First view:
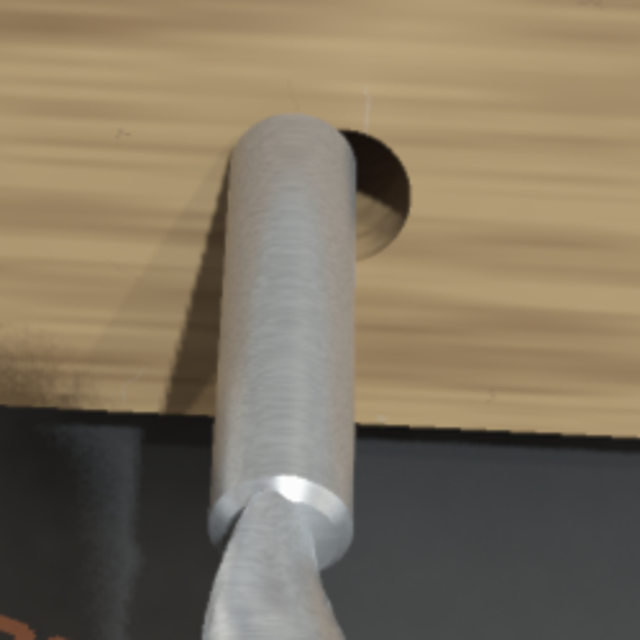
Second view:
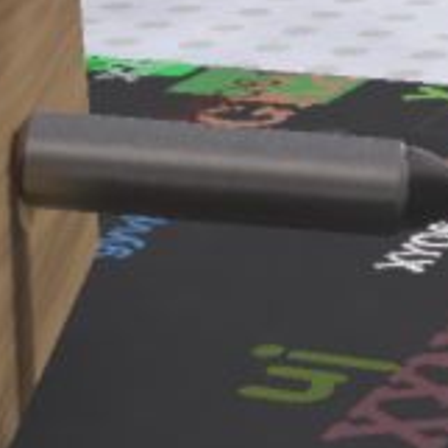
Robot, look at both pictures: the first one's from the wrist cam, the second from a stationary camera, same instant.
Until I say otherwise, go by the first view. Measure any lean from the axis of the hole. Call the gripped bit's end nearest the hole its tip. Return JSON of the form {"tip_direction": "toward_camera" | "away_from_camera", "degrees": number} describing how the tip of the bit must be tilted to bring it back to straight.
{"tip_direction": "away_from_camera", "degrees": 6.4}

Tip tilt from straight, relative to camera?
6.4° toward the camera.

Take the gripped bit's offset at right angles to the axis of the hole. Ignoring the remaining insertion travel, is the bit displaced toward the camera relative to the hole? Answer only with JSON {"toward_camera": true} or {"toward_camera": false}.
{"toward_camera": true}

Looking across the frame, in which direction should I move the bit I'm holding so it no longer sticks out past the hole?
To the right.

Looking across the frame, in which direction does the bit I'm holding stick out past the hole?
To the left.

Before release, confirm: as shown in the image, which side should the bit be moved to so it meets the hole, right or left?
Right
